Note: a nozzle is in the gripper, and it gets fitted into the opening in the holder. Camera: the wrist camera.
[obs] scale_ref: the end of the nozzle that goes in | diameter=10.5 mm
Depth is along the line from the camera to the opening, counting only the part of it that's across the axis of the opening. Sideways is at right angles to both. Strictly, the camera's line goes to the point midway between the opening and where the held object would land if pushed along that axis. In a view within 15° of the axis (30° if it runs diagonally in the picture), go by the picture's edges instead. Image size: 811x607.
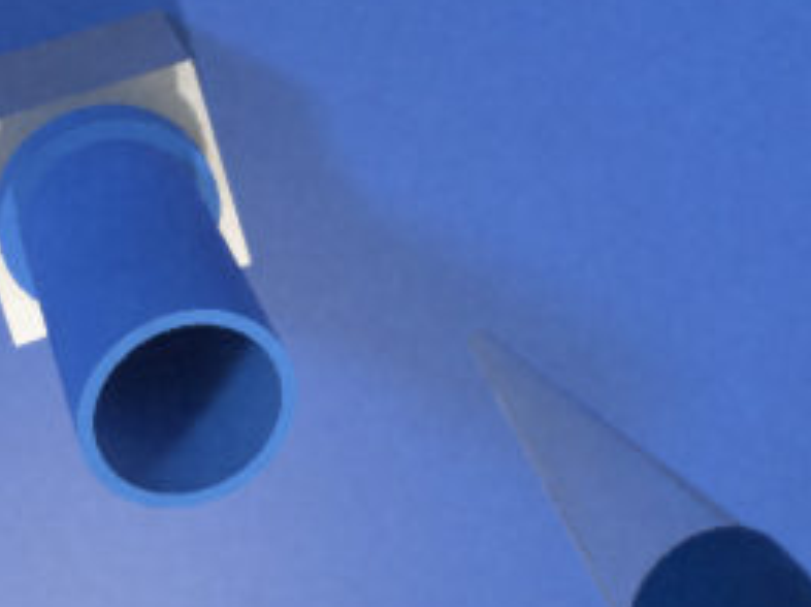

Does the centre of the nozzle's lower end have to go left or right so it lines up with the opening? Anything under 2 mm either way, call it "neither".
Left
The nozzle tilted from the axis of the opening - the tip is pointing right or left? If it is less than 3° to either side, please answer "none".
none
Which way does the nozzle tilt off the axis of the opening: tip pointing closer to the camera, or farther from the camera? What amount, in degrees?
1° farther
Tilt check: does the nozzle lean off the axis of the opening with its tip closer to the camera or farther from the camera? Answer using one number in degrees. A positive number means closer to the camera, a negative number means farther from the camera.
-1
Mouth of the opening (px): [189, 409]
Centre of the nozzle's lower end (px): [480, 341]
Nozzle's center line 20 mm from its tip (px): [558, 433]
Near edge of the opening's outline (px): [146, 339]
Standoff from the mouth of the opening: 12 mm
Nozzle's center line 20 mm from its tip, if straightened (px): [555, 439]
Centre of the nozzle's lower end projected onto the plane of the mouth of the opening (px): [442, 291]
